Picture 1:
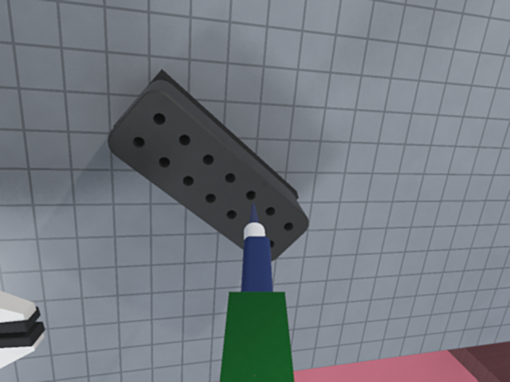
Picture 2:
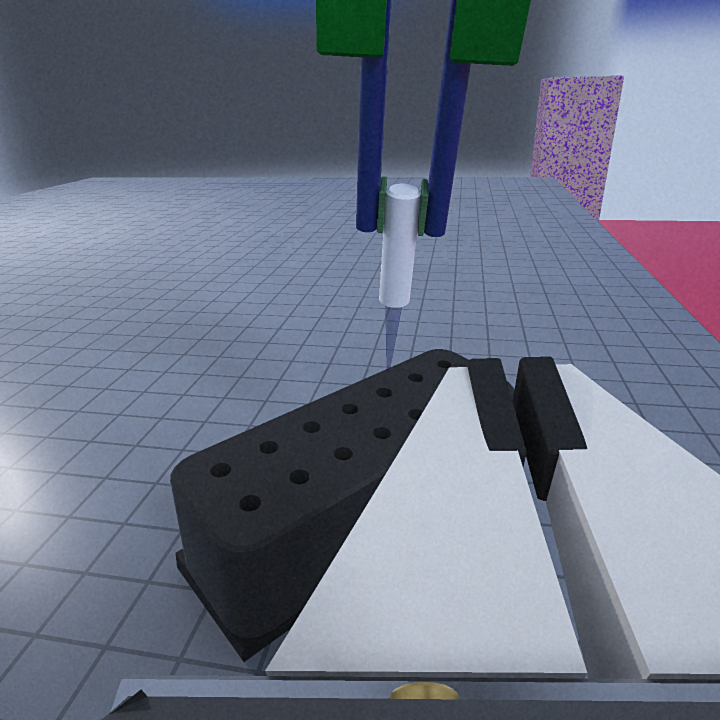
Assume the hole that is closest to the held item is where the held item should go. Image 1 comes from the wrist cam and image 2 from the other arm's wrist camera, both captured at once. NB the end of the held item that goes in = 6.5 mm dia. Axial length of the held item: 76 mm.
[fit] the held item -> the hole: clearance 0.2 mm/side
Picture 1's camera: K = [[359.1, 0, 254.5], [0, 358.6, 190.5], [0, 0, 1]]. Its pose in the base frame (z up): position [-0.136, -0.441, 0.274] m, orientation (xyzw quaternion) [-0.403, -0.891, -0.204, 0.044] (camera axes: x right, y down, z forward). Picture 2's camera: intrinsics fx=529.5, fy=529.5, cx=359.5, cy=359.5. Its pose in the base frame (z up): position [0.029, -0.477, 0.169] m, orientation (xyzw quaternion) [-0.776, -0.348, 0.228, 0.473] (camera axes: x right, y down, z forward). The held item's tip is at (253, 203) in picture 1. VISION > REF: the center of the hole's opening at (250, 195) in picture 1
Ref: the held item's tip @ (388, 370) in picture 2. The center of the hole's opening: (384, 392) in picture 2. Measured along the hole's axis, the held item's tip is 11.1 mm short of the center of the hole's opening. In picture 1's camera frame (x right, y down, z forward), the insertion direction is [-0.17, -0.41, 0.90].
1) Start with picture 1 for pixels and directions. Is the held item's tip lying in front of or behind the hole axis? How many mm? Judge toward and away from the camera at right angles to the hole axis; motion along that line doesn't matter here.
0.6 mm behind
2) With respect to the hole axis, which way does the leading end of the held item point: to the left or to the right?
right
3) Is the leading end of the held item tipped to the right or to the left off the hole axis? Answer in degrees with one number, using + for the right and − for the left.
7.9
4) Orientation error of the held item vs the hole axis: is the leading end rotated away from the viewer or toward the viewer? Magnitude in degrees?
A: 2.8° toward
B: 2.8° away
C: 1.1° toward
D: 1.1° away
B
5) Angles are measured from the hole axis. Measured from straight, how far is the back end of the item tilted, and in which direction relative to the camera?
2.8°, toward the camera
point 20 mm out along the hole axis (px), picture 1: (256, 209)
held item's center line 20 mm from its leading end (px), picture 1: (253, 218)
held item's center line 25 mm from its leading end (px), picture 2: (392, 320)
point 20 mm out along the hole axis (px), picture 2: (387, 351)
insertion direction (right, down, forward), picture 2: [-0.05, 0.85, 0.52]
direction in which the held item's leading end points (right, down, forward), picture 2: [-0.03, 0.77, 0.64]
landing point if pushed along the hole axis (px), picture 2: (386, 393)
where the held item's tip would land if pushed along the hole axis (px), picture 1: (250, 196)
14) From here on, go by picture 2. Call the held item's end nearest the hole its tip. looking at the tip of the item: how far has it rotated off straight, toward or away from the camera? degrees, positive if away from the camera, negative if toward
+8.4°
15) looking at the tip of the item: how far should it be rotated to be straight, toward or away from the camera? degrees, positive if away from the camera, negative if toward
-8.4°
